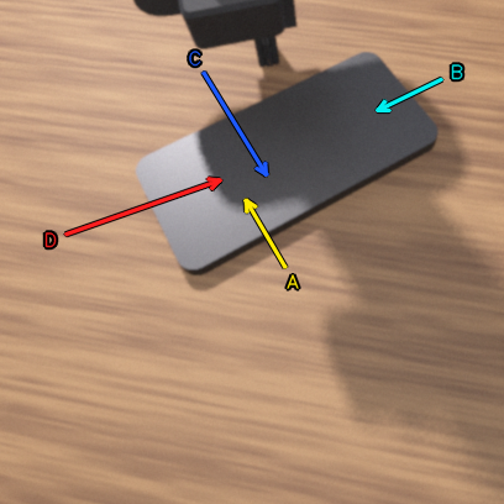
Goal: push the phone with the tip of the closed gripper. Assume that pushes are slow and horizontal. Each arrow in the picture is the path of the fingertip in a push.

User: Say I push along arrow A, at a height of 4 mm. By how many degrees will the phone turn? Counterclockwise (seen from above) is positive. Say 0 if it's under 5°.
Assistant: -20

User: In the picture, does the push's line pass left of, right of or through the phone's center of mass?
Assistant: Left of it

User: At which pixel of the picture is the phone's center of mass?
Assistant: (289, 153)
